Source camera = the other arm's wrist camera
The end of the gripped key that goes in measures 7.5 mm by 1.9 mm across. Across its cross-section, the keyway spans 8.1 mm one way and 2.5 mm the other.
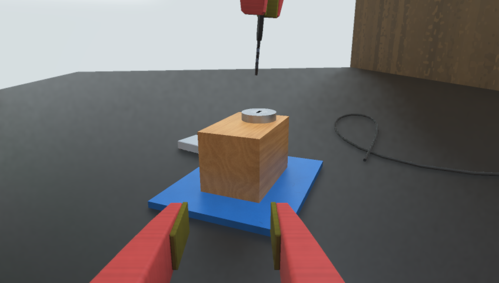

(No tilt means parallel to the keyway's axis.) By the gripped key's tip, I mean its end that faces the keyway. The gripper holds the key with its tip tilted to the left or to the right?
The tip is tilted to the left.
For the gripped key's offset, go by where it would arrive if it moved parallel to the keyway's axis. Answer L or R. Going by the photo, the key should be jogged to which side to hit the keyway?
R
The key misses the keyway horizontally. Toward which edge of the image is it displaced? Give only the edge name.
left
